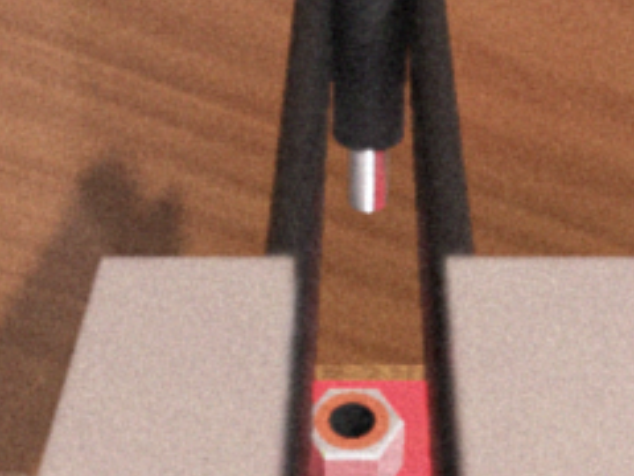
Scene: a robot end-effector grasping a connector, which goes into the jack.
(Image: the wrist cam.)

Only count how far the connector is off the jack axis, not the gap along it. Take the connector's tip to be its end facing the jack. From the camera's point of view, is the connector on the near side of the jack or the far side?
The far side.

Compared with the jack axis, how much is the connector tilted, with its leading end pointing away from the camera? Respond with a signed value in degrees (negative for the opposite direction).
0

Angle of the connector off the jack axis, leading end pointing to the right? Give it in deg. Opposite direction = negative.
0

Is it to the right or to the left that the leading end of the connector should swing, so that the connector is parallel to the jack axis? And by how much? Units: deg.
0°

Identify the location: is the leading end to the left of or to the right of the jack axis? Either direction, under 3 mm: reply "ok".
ok

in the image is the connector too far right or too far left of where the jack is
too far right
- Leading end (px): [367, 203]
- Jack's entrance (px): [352, 420]
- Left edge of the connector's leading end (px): [352, 203]
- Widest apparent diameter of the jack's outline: 48 px
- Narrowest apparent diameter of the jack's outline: 37 px
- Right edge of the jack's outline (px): [376, 420]
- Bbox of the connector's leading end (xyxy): [352, 194, 381, 212]
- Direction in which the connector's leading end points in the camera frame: [-0.01, 0.88, 0.48]
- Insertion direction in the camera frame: [-0.01, 0.87, 0.48]
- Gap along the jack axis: 25.3 mm
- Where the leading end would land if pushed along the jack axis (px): [366, 351]
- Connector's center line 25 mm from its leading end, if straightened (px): [368, 32]
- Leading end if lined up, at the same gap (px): [351, 267]
